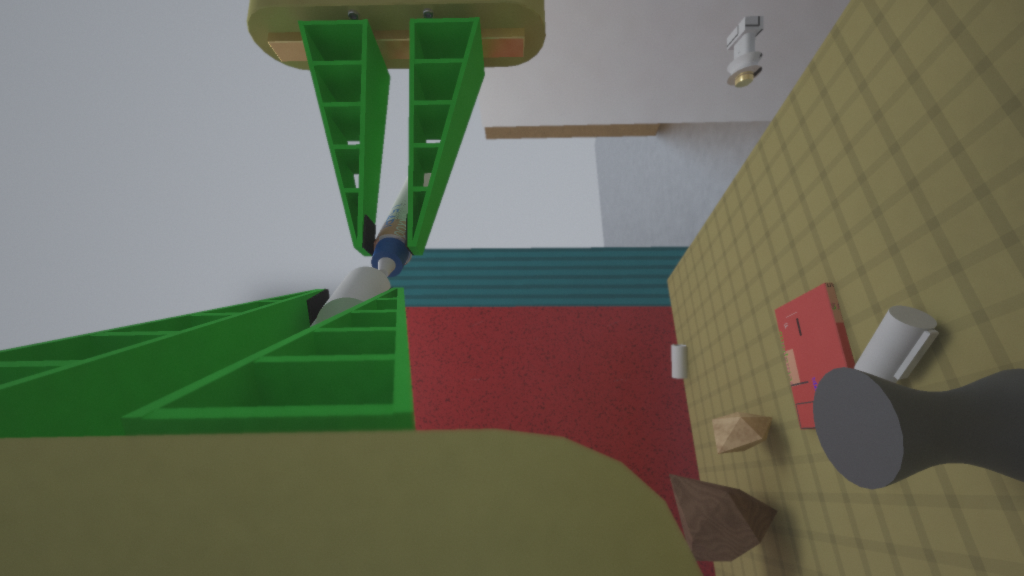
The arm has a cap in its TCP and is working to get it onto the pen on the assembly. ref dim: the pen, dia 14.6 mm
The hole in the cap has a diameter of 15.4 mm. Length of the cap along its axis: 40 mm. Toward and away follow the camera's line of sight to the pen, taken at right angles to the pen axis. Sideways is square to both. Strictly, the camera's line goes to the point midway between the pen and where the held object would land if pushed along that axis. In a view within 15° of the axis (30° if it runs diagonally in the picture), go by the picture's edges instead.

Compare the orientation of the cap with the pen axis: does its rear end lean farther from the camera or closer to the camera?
Closer
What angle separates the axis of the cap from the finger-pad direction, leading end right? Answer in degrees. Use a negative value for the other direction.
-10
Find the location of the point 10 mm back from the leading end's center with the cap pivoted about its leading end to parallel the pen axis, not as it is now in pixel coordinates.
(359, 304)
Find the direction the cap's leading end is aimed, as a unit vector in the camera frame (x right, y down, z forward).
[-0.18, -0.28, 0.94]
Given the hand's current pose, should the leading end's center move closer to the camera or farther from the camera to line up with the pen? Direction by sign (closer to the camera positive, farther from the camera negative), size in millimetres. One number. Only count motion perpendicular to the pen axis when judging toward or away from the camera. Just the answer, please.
+2.9
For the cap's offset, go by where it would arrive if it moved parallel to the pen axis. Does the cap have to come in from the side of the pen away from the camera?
Yes
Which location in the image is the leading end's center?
(367, 288)
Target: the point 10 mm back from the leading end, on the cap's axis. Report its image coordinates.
(363, 296)
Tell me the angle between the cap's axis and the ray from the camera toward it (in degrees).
18
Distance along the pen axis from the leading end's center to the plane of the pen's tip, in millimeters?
9.0 mm
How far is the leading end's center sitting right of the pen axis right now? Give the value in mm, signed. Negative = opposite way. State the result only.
-3.3
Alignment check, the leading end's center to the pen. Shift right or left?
Right
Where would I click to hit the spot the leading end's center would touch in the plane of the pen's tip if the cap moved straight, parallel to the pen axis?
(373, 275)
